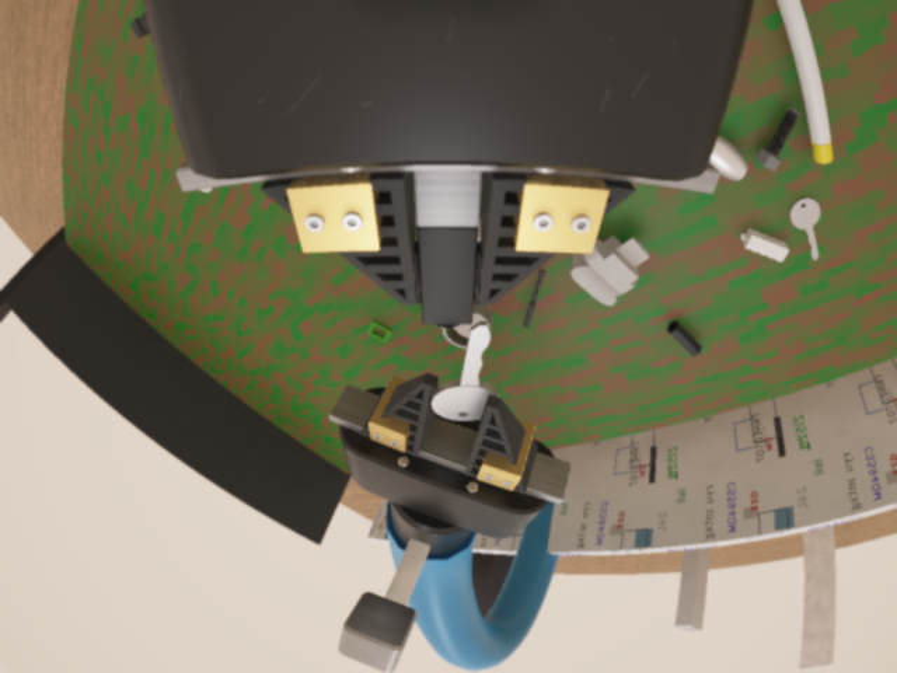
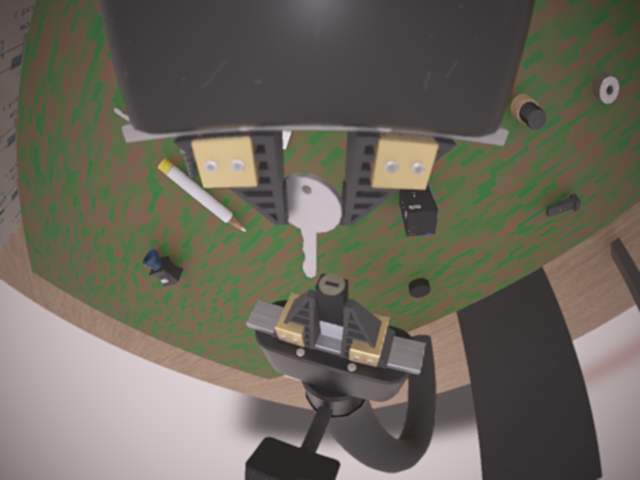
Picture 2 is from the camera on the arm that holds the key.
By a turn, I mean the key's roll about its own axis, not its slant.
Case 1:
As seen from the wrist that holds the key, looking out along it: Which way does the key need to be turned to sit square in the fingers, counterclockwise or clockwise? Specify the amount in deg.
20° counterclockwise
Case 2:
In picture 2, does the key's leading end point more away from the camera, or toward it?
Away
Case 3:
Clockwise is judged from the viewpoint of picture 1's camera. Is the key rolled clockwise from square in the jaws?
No
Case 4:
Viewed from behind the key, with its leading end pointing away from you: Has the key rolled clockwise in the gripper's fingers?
Yes
